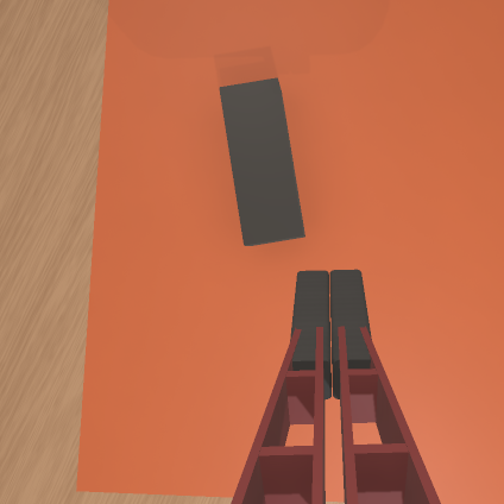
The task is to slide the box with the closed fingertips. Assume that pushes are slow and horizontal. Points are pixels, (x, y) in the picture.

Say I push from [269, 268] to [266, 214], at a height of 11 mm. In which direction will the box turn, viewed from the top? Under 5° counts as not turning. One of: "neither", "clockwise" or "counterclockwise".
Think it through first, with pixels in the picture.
In the picture, it goes mostly up.
The center of mass is at [263, 164].
The push's line passes through the center of mass.
Pushing up, through the center of mass, slides it with almost no turn.
Answer: neither
